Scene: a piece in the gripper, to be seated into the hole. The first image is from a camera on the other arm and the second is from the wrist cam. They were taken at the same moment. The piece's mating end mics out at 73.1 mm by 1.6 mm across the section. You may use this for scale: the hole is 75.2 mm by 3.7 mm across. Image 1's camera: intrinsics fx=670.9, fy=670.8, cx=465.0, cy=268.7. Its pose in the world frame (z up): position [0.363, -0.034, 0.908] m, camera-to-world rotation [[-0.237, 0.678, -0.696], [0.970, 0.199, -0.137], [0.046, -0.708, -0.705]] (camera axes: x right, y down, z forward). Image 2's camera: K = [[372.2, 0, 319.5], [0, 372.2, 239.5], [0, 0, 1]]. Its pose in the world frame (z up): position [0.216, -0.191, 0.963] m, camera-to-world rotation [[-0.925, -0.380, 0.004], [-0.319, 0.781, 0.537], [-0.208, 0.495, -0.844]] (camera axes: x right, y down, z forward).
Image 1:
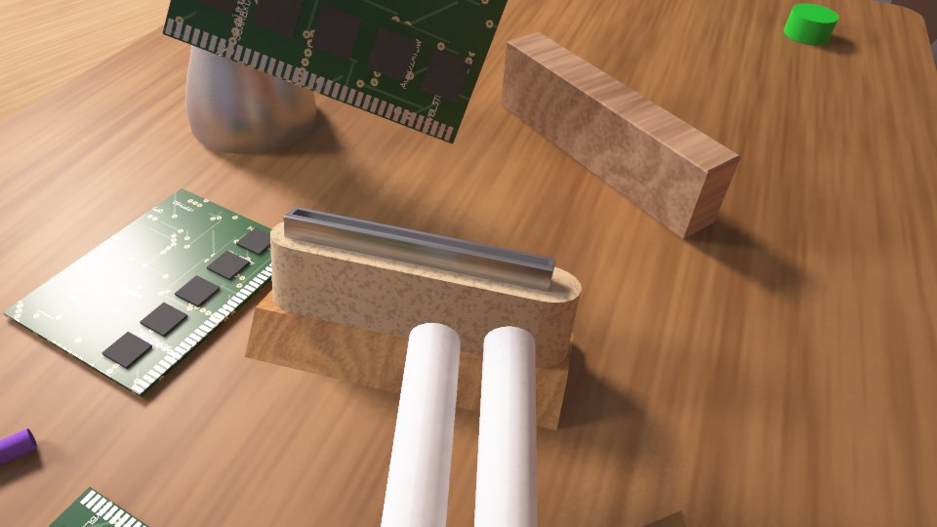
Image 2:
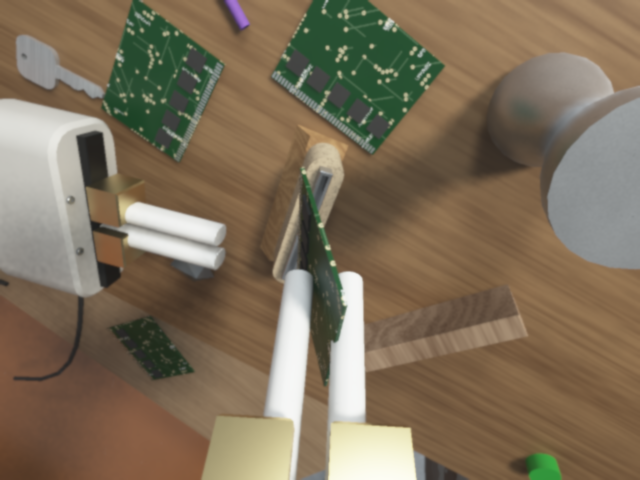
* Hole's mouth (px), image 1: [418, 236]
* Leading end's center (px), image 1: [315, 91]
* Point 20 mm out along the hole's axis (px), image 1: [423, 170]
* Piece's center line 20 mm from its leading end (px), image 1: [340, 11]
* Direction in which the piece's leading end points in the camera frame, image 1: [-0.36, 0.90, 0.26]
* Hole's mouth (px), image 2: [304, 232]
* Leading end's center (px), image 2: [299, 229]
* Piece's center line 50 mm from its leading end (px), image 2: [327, 331]
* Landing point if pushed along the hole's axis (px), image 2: [299, 188]
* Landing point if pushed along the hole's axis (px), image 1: [315, 235]
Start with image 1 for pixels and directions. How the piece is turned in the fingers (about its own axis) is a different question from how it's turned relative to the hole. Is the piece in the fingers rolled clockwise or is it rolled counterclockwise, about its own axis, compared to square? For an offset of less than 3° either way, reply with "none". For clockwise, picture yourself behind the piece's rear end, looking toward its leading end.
Clockwise
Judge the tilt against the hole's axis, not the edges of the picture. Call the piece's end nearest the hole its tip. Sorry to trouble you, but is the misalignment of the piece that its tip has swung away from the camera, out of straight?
No
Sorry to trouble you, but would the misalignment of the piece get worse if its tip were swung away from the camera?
No
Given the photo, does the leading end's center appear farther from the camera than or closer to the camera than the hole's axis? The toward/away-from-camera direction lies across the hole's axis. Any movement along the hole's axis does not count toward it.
Closer
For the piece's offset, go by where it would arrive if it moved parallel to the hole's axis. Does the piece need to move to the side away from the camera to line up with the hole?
Yes
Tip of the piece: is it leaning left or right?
Left.
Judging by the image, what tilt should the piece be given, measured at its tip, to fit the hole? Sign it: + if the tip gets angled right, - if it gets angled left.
16.7°
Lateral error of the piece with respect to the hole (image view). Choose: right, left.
Left
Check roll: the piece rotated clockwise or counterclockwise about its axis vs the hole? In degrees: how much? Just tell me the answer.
Counterclockwise, 17.2°
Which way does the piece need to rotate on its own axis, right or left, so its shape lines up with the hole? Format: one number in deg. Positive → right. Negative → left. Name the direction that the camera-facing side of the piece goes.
-17.2
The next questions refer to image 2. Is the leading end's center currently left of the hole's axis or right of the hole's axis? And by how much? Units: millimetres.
Left, 2.5 mm
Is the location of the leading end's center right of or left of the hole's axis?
Left
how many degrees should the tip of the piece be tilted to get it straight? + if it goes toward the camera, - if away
-16.8°
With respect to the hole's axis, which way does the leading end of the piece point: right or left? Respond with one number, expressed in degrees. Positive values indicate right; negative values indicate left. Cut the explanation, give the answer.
-11.3
